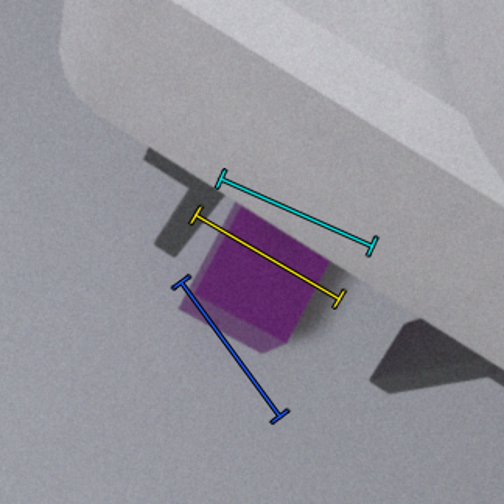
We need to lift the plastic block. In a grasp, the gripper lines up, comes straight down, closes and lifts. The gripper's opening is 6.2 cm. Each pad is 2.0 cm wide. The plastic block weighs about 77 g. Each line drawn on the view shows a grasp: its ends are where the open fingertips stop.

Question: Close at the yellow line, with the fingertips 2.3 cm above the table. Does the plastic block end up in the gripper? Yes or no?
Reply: Yes
